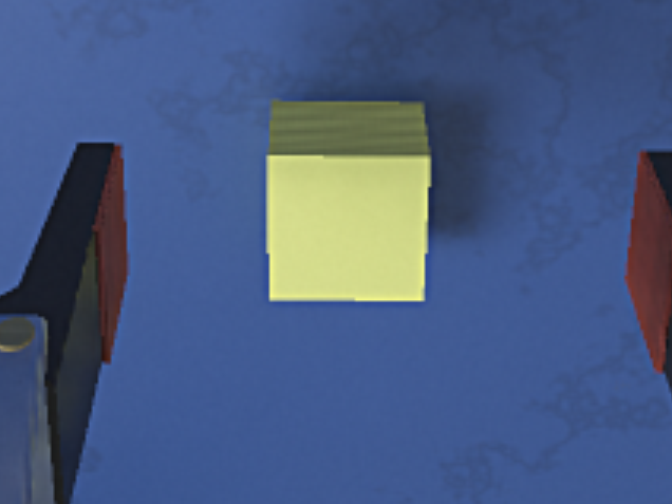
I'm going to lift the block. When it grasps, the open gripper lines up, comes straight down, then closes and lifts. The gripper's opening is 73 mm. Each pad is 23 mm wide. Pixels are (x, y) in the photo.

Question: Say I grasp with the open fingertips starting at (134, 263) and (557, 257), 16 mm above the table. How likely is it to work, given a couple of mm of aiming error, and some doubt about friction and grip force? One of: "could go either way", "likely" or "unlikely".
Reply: could go either way
